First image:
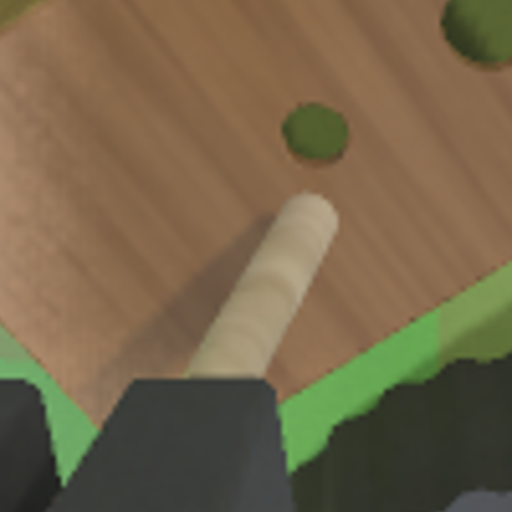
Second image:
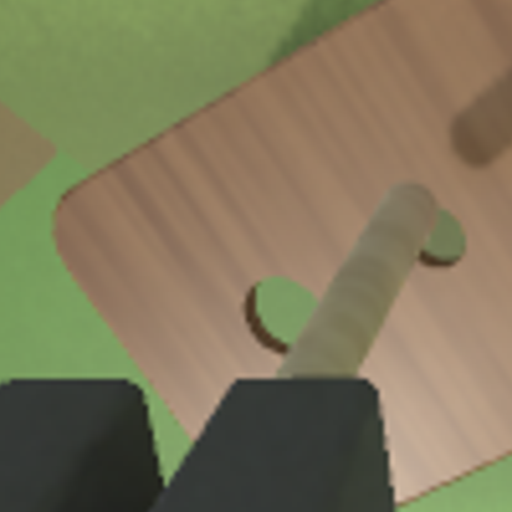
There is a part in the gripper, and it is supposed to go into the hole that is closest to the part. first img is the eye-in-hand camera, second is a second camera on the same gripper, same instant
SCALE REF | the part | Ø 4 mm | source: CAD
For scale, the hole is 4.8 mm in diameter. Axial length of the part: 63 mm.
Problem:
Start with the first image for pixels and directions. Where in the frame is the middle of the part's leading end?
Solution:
(309, 220)
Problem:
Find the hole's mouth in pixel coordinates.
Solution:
(314, 136)
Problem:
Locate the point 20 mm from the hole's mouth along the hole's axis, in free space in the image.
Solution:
(309, 248)
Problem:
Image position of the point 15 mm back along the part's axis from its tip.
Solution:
(261, 307)
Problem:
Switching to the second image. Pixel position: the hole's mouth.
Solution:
(434, 237)
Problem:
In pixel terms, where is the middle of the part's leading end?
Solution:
(410, 208)
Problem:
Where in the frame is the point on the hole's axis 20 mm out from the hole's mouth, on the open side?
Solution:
(318, 345)
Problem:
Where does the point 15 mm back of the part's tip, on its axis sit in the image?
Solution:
(361, 294)
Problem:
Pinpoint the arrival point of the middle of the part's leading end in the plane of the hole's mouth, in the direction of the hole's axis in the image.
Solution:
(438, 184)
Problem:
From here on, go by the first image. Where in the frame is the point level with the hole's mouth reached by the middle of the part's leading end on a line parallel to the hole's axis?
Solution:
(310, 191)
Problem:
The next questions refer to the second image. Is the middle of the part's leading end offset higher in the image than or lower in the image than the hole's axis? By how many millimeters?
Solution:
4.1 mm higher
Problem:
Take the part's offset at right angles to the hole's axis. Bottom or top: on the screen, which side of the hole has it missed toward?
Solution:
top
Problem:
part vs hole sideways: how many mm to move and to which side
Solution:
0.7 mm, left
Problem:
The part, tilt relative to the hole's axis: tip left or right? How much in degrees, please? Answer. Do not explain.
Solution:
10 degrees left
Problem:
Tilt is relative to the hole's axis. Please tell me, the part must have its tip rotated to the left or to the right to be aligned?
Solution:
To the right.
